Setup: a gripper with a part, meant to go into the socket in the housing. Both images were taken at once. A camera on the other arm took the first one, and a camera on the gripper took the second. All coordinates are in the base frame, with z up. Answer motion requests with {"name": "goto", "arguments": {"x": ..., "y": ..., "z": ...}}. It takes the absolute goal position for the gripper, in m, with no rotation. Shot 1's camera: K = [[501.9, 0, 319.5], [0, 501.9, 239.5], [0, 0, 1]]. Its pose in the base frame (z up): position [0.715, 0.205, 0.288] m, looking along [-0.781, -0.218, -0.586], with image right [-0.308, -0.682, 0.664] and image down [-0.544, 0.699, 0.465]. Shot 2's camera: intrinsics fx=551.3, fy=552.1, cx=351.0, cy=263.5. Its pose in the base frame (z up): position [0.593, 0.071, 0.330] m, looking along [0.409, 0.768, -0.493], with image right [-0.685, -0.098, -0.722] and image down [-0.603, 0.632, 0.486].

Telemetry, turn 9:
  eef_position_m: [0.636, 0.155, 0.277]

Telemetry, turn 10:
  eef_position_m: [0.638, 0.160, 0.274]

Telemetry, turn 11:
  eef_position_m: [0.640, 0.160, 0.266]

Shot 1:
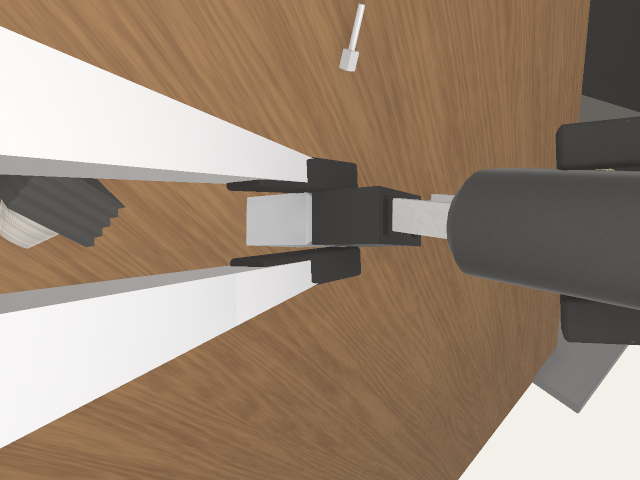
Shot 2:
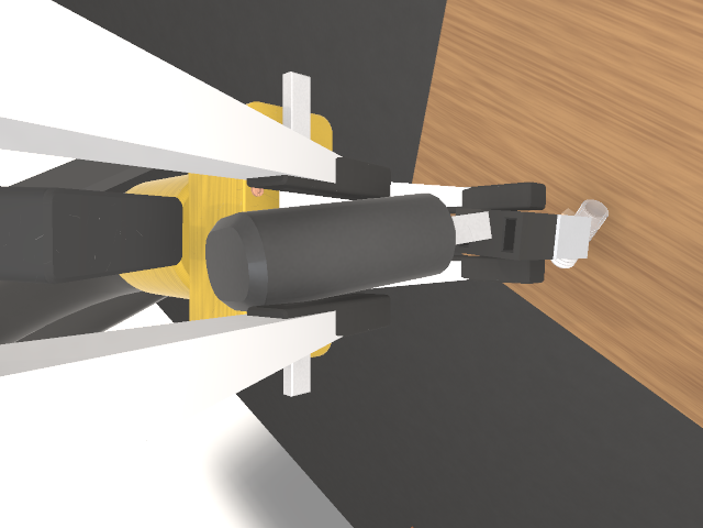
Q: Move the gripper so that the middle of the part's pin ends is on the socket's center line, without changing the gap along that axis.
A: {"name": "goto", "arguments": {"x": 0.638, "y": 0.160, "z": 0.266}}

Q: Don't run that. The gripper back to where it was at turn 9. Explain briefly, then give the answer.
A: Now at [0.640, 0.160, 0.266]
Move by [-0.004, -0.005, 0.011]
x: 0.640 - 0.004 = 0.636
y: 0.160 - 0.005 = 0.155
z: 0.266 + 0.011 = 0.277
So: {"name": "goto", "arguments": {"x": 0.636, "y": 0.155, "z": 0.277}}
